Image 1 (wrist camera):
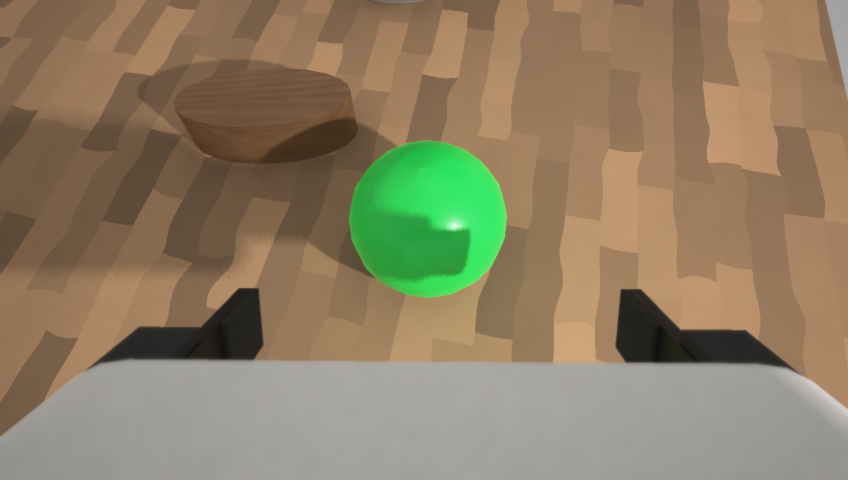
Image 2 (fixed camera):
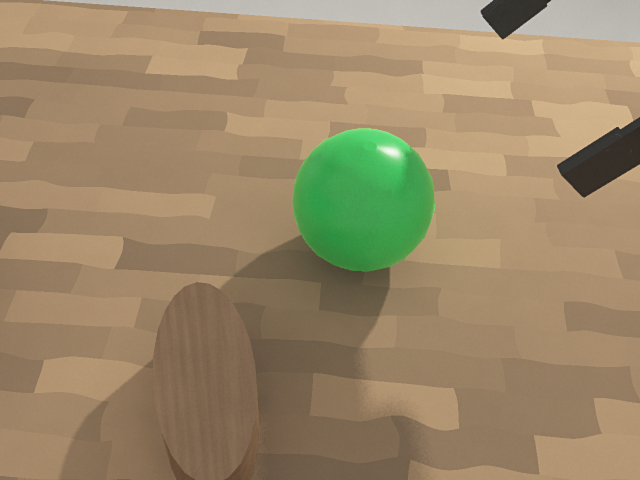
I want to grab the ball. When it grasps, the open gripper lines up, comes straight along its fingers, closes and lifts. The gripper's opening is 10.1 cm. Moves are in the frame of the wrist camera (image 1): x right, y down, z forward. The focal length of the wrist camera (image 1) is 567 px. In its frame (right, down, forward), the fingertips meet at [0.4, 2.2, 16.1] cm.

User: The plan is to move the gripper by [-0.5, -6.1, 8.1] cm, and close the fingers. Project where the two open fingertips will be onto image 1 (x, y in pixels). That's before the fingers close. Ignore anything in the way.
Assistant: [303, 147] and [540, 147]

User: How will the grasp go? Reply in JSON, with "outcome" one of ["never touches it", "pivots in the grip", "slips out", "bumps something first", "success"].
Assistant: {"outcome": "slips out"}
